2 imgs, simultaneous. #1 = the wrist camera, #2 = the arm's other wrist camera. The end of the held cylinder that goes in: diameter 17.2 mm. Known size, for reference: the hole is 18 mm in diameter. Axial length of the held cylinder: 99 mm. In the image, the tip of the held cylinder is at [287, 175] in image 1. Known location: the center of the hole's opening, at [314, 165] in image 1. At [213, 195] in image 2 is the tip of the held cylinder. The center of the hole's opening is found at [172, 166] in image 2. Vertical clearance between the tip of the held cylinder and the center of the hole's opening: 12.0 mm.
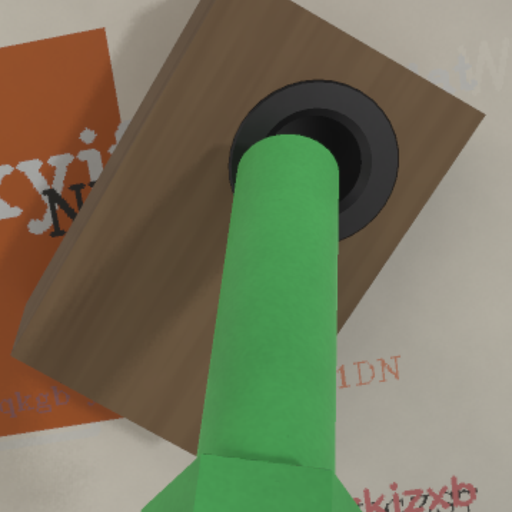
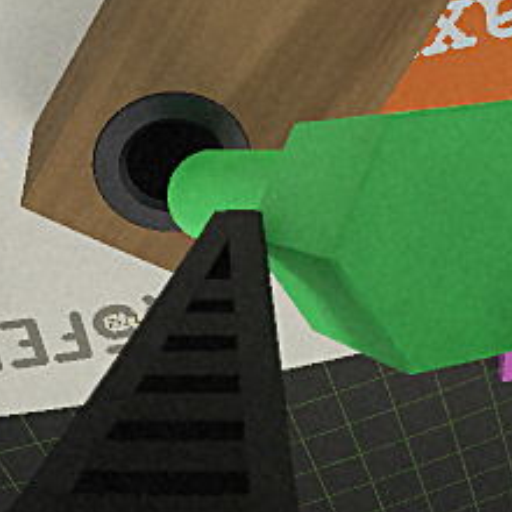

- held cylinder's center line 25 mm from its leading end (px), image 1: [279, 271]
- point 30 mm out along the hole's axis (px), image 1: [353, 194]
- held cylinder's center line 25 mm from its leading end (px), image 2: [251, 202]
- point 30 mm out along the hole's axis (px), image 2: [180, 250]
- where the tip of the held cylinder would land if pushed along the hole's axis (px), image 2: [208, 164]
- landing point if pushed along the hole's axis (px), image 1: [276, 165]
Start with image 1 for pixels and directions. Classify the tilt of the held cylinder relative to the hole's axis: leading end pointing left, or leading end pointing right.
right
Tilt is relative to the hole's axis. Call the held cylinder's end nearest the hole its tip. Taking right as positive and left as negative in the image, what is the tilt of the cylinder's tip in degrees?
10°
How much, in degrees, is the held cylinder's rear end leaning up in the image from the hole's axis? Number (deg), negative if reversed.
-27
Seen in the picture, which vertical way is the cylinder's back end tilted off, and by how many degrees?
Down, 27°
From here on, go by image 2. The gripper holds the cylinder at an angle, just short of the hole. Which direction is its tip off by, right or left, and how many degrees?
Left, 13 degrees
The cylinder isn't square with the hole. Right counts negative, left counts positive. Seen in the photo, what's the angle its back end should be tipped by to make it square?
13°
